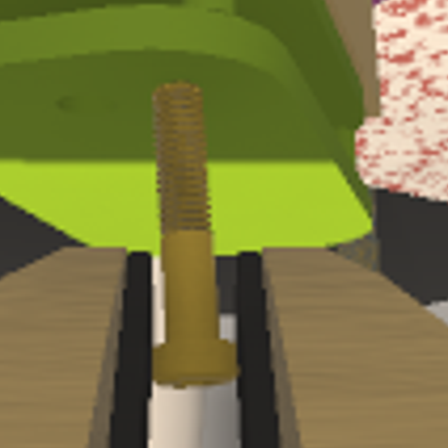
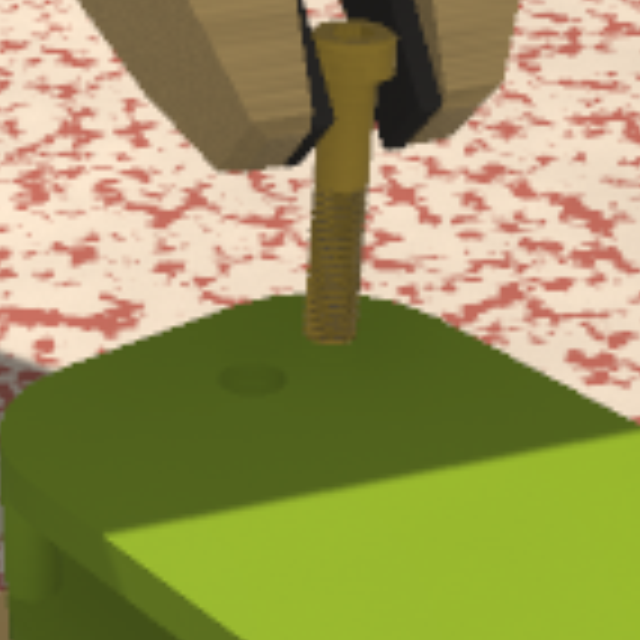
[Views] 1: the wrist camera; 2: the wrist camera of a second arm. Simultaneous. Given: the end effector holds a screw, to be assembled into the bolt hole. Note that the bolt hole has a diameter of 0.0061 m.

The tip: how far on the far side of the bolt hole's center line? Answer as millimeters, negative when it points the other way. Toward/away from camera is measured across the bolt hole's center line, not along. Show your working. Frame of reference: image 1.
Image 1: tip at (177, 91), bolt hole at (86, 105)
Image 2: tip at (329, 334), bolt hole at (252, 379)
Let g be the gap along the axis, d the offset away from image 1's camera, and s the offset to the right in image 1
s ≈ 9.0 mm
In image 1 it looks -1.8 mm out along the axis: 0.93 g + 0.36 d - 0.02 s = -1.8
In image 2 it looks 4.1 mm out along the axis: 0.87 g - 0.47 d + 0.15 s = 4.1
Solving: g = 0.3 mm, d = -5.3 mm
Answer: -5.3
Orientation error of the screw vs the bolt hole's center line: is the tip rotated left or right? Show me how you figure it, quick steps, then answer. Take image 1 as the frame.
Tip at (177, 91)
20 mm back along its center line: (189, 290)
If it were straight, that would be at (176, 292)
The difference has a component of 13.3 px right
At about 11.11 px/mm, that's 13.3 / 11.11 = 1.2 mm
Its back end leans asin(1.2 / 20) = 3° that way, so its tip points left
Answer: Left
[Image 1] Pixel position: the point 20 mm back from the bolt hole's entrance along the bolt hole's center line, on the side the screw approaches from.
(79, 296)
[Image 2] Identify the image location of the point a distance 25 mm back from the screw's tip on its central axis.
(349, 72)
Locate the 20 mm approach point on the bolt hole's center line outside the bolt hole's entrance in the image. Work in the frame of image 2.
(253, 172)
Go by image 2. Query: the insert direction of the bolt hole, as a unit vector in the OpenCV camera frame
[0.05, 0.86, 0.51]
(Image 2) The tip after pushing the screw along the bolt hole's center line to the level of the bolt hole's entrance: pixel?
(329, 337)
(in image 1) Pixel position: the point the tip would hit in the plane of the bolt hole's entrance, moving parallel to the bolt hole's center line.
(177, 88)
